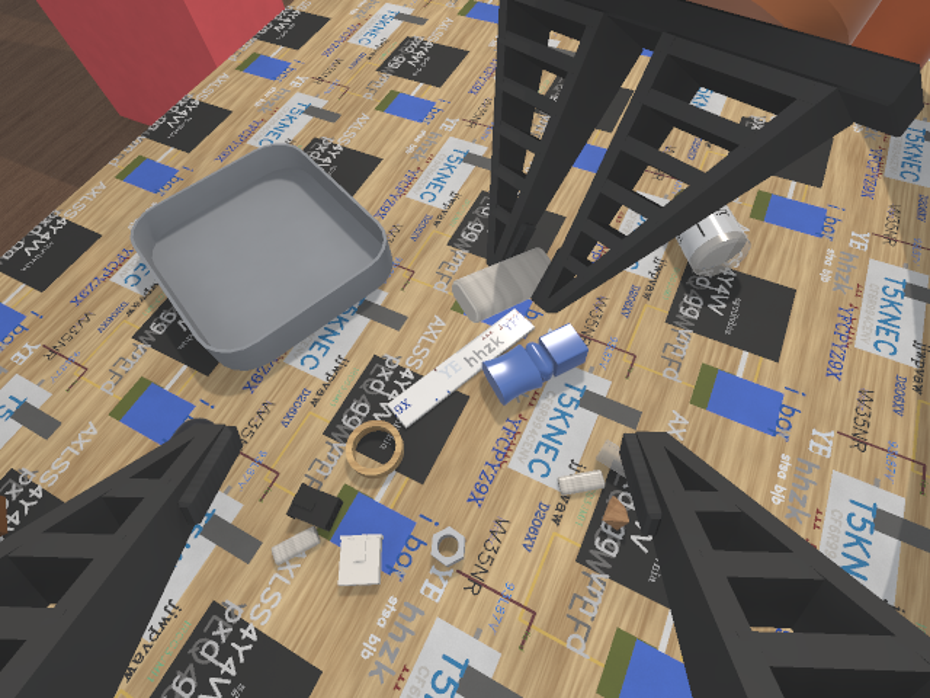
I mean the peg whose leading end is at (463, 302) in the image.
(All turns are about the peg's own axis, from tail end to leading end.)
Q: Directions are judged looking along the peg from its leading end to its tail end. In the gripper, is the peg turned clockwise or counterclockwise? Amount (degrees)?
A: clockwise, 23°
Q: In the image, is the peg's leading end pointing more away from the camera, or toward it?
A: toward
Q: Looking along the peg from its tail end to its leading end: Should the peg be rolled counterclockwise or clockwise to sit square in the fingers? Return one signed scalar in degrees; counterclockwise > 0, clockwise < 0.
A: -23
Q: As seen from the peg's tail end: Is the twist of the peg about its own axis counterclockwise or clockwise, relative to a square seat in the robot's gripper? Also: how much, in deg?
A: counterclockwise, 23°
